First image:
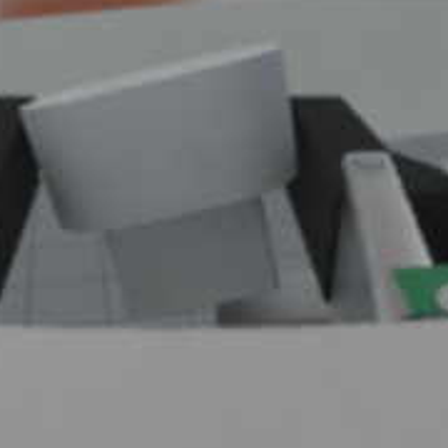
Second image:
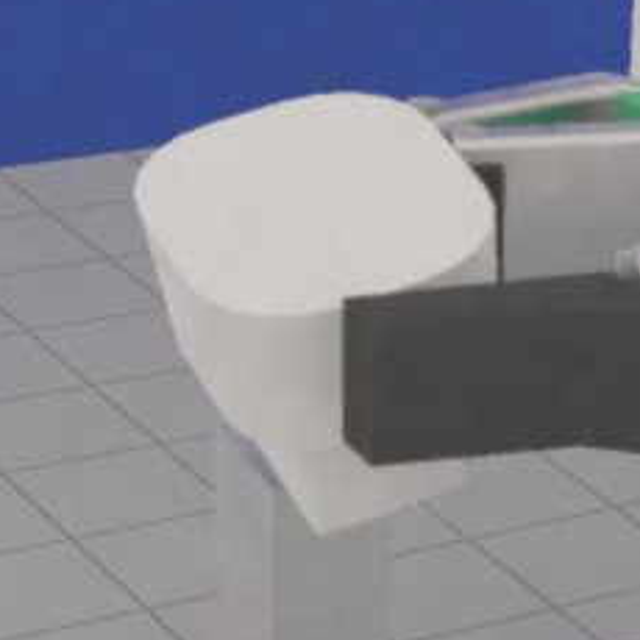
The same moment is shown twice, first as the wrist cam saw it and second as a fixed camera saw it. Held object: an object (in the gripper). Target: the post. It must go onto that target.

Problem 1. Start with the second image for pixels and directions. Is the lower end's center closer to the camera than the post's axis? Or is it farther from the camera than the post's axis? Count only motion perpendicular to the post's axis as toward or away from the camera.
Closer
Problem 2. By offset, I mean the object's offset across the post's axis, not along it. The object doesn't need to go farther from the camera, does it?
Yes, it does.
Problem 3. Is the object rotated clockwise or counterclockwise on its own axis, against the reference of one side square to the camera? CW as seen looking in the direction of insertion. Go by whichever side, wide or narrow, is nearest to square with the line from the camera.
Counterclockwise
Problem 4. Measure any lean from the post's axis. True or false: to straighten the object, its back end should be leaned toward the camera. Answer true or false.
false
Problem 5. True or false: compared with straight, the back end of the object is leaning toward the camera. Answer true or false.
true
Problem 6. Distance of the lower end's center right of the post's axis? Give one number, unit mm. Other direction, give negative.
6.4
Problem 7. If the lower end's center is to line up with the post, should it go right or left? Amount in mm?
Left, 6.4 mm
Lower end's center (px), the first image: (202, 286)
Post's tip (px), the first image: (274, 295)
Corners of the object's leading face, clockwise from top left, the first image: (134, 282), (268, 252), (281, 289), (126, 323)
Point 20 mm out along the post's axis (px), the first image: (274, 196)
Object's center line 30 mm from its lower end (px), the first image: (162, 120)
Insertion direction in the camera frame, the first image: [0.06, 0.94, 0.33]
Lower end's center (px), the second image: (356, 454)
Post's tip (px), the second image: (303, 448)
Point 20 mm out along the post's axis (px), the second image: (305, 300)
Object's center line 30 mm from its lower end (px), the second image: (322, 255)
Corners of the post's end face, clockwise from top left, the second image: (215, 423), (332, 407), (394, 473), (272, 490)
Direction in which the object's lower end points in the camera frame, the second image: [0.02, 0.78, 0.63]
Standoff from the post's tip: 4.3 mm
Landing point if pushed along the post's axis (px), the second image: (355, 486)
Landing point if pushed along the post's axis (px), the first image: (203, 306)
